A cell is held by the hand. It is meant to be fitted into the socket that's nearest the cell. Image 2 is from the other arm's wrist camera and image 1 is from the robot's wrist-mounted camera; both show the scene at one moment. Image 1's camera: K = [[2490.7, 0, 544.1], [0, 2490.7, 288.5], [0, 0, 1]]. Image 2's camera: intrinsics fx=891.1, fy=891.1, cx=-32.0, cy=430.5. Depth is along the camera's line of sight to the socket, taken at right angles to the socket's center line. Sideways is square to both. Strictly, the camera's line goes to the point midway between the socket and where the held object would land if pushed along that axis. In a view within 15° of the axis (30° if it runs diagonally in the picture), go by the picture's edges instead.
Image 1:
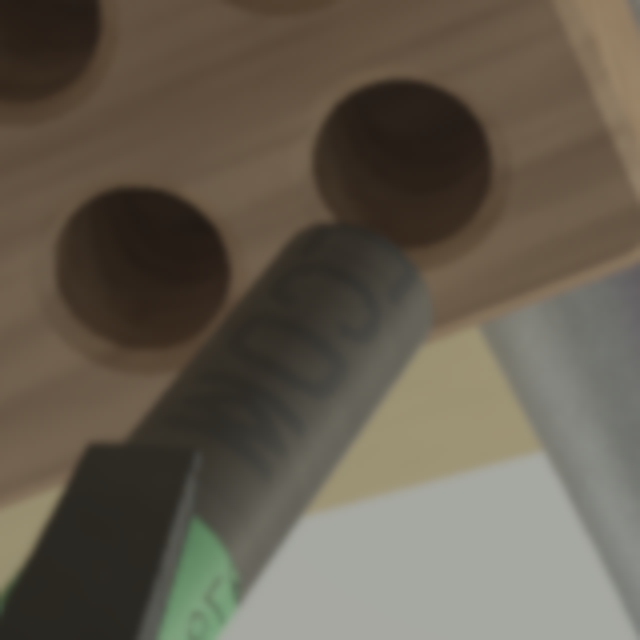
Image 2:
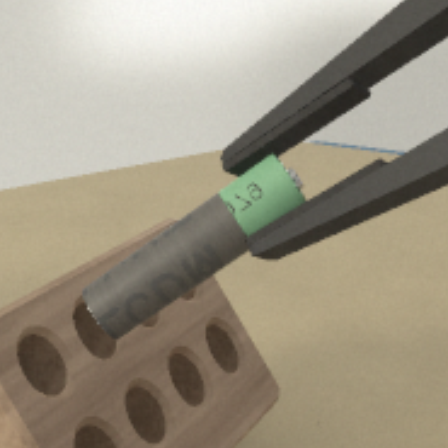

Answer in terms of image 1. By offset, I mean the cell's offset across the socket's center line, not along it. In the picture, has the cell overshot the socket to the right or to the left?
It has overshot to the left.
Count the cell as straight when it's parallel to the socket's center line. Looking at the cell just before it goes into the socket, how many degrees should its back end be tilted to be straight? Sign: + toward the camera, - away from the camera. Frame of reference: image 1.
+17°
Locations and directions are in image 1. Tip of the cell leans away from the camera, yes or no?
No
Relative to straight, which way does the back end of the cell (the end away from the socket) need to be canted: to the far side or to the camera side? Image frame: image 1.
Camera side
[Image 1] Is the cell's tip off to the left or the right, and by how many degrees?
The right, 16°
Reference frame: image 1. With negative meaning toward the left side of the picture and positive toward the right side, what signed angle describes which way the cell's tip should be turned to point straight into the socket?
-16°
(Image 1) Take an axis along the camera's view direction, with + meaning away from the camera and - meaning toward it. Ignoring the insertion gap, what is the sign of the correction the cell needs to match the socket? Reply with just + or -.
-
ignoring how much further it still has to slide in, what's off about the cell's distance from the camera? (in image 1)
it's too far
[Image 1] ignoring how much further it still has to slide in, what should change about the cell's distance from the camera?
make it closer
